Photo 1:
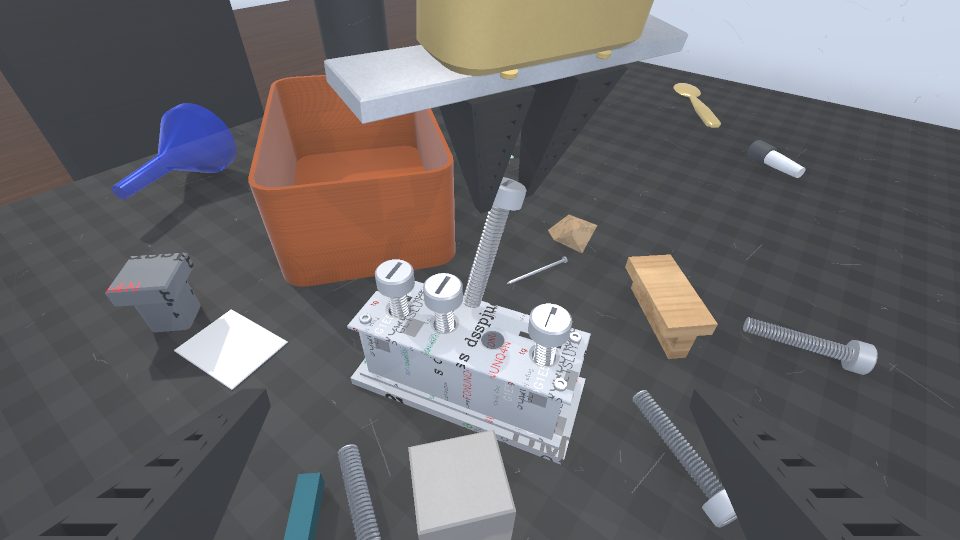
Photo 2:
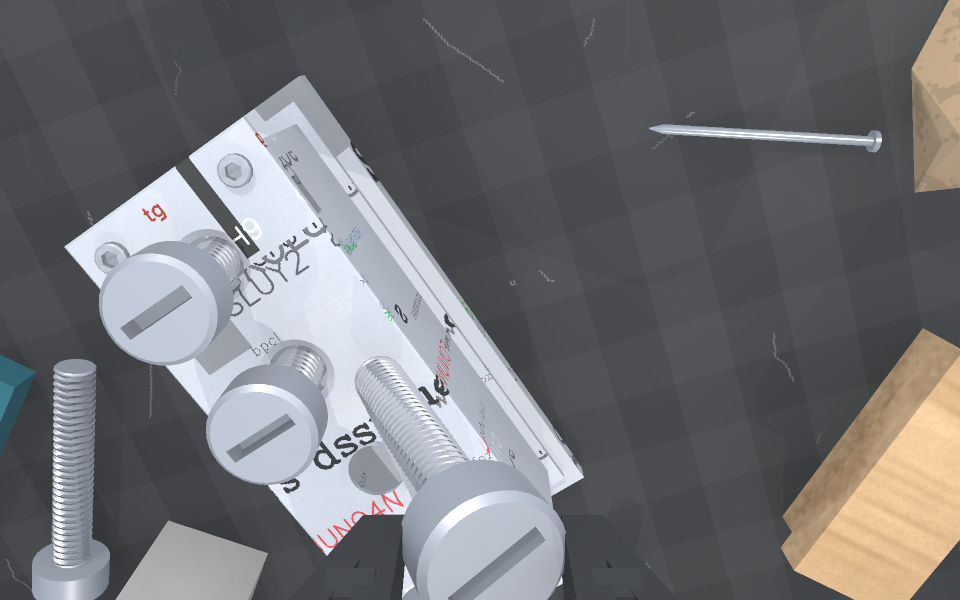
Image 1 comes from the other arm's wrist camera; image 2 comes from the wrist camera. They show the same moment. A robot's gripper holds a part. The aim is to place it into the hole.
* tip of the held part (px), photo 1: x=471, y=302
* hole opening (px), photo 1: x=492, y=338
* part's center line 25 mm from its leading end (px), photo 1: x=486, y=251
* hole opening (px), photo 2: x=375, y=473
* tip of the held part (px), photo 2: x=379, y=379
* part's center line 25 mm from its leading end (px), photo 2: x=419, y=444
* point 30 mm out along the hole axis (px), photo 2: x=345, y=590
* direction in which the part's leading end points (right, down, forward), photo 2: [-0.32, -0.24, 0.92]
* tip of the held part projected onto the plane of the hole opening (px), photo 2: x=381, y=370
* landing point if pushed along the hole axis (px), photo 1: x=471, y=308
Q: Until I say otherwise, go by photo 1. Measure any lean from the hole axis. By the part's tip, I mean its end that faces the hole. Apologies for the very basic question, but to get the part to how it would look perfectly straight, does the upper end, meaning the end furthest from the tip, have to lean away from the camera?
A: No
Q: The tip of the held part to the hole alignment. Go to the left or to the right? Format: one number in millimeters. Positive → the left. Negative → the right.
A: -9.4
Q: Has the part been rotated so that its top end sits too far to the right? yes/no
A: yes
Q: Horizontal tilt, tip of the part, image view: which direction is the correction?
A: Right
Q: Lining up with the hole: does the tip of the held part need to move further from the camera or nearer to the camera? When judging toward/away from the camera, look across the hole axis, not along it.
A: nearer
